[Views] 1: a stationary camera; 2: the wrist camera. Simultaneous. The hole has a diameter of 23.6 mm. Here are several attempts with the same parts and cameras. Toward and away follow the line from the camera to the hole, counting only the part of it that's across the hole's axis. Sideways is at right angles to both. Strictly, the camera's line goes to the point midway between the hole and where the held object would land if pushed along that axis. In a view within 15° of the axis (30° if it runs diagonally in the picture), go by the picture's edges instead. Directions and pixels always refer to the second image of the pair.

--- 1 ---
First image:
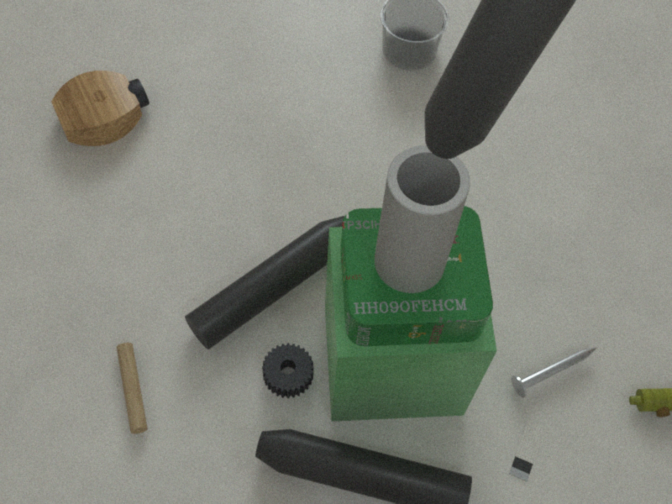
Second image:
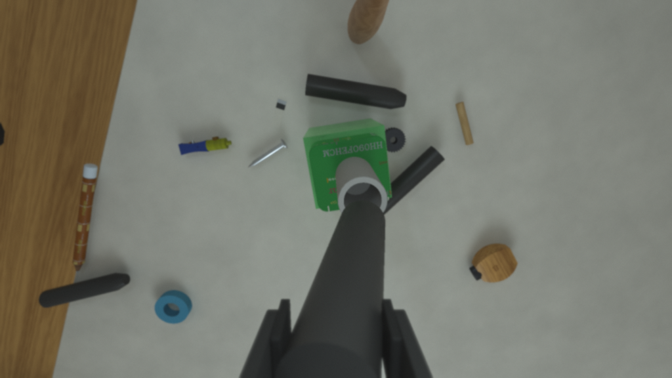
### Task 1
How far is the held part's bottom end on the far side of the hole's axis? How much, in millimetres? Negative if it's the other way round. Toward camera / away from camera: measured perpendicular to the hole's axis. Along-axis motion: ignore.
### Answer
-3
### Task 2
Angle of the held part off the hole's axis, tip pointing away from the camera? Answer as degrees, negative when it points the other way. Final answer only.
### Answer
4
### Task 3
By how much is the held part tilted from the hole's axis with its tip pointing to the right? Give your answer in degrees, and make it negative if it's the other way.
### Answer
10

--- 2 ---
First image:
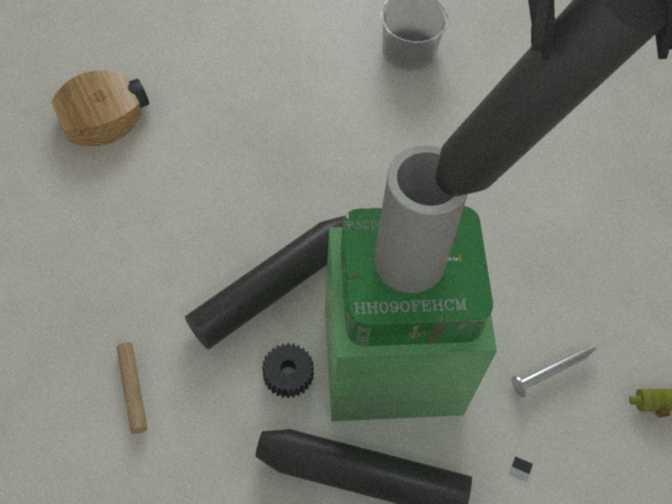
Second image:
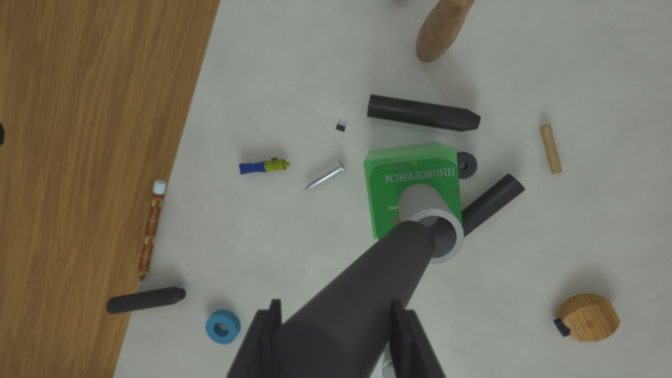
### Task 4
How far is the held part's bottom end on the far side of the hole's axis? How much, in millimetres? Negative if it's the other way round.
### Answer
-4
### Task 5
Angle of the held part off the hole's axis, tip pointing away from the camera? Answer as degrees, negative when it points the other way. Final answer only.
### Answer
10
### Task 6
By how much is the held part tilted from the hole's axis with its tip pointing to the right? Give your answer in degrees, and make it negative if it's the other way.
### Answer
15

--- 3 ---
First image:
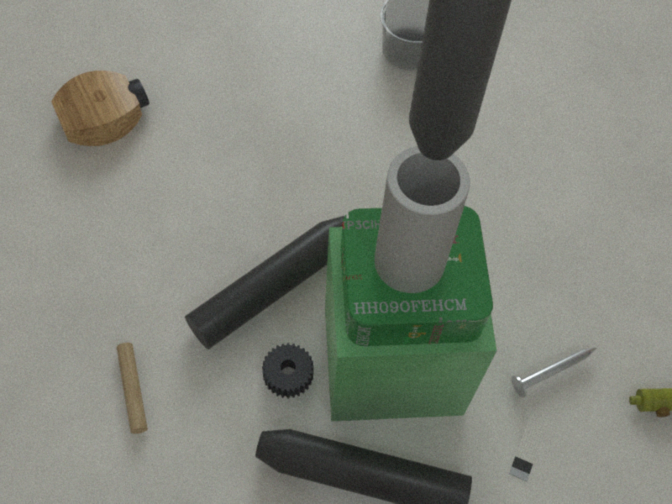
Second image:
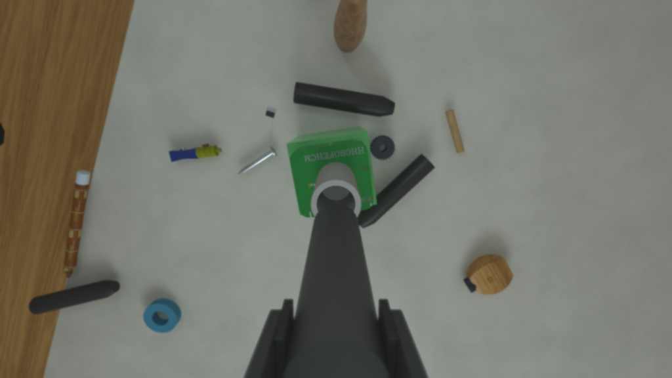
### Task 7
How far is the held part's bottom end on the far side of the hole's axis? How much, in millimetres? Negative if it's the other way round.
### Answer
0
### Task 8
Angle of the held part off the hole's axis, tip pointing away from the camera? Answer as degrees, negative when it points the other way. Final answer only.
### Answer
0
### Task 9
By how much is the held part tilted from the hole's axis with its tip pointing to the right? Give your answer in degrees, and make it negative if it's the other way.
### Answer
0
